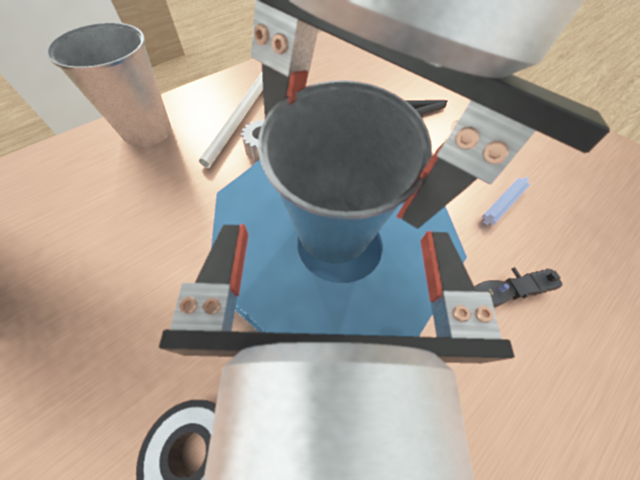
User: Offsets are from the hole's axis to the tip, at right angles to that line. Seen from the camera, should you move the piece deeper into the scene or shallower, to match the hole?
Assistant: Shallower
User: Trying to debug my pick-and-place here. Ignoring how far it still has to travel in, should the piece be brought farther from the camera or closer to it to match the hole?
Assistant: Closer
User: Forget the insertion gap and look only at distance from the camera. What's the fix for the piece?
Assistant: Move it toward the camera.
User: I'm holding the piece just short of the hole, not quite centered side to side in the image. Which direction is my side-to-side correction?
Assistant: Rightward.
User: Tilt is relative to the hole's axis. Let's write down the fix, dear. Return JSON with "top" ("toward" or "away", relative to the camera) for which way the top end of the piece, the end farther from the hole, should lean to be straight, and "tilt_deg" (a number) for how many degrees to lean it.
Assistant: {"top": "away", "tilt_deg": 7}
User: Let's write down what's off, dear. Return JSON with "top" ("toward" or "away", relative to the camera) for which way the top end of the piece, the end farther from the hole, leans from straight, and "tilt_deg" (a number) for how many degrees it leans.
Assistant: {"top": "toward", "tilt_deg": 7}
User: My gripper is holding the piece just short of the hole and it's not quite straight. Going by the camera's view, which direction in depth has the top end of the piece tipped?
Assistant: Toward the camera
